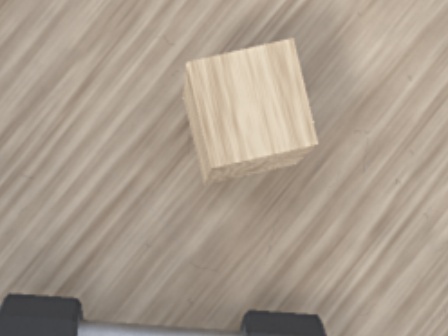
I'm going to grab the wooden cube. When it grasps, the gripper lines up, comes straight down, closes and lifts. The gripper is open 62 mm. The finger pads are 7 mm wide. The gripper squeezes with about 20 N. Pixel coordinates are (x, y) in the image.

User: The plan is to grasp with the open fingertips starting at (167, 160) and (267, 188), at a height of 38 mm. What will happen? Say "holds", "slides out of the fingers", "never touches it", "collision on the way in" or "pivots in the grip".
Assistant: slides out of the fingers
